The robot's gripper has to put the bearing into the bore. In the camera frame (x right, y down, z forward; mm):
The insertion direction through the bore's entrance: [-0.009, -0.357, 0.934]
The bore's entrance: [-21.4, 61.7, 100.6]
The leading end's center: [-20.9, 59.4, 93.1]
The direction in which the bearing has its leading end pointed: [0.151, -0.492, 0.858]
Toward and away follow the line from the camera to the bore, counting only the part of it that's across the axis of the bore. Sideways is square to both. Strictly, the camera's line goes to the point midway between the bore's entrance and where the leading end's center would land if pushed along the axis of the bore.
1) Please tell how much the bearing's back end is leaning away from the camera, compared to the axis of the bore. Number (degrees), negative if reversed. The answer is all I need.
11
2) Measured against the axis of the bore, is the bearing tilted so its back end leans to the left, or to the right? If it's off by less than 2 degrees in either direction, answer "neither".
Left
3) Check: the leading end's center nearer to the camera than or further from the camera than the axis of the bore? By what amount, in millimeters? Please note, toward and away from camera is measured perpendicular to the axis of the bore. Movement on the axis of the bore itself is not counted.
Nearer, 4.9 mm
